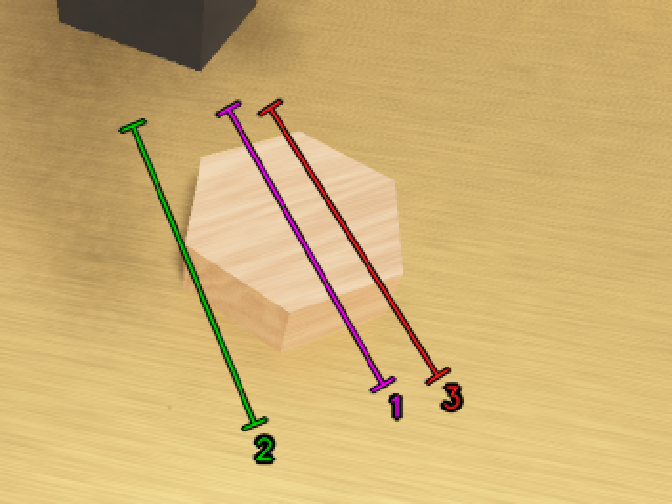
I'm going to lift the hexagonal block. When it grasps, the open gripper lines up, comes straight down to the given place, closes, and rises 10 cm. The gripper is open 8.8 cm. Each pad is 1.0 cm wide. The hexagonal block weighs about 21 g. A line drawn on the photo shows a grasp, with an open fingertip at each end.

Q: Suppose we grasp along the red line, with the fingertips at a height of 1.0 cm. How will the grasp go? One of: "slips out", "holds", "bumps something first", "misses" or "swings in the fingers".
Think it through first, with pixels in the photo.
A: Open fingertips: [270, 107] and [437, 376]
Way in: clear.
The fingers overlap it by 0.7 cm from their tips.
Width at the pads: 4.8 cm
Once gripped, the pads press on it head-on.
Weight: about 21 g
Center of mass: [290, 233], 1.3 cm horizontally from the middle of where it's gripped
The pads can hold that.
Answer: holds
